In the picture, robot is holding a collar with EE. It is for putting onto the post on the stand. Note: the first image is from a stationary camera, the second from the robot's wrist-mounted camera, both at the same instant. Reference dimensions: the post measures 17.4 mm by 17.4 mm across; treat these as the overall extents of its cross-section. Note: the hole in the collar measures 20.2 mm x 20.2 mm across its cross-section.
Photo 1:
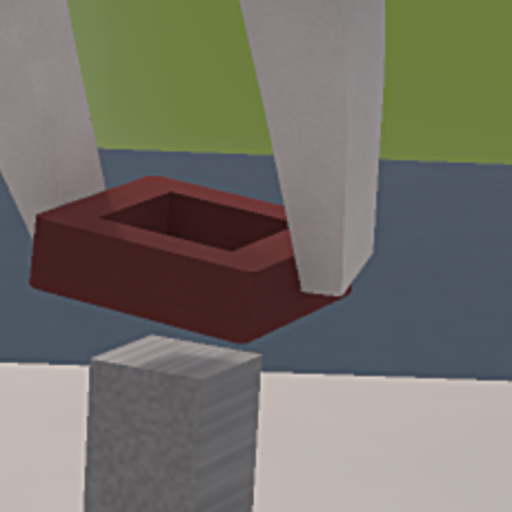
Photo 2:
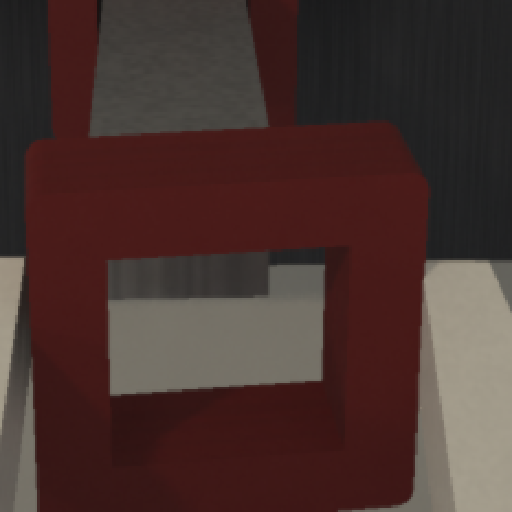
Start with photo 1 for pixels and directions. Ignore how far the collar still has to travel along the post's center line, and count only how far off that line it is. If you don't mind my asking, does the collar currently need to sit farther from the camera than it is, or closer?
farther
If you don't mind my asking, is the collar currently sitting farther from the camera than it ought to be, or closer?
closer
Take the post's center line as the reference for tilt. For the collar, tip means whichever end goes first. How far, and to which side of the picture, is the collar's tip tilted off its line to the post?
4° to the left
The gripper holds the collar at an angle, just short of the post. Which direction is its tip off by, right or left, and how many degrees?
Left, 4 degrees
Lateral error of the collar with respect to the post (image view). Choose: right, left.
Right
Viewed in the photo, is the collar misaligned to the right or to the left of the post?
Right
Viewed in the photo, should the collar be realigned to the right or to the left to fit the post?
Left
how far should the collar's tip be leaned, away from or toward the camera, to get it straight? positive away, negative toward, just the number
-4°
